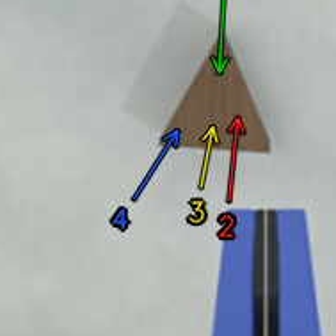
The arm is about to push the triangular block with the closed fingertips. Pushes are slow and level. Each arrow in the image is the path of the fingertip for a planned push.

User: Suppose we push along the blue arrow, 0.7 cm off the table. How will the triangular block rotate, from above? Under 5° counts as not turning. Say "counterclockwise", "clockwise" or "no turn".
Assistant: clockwise
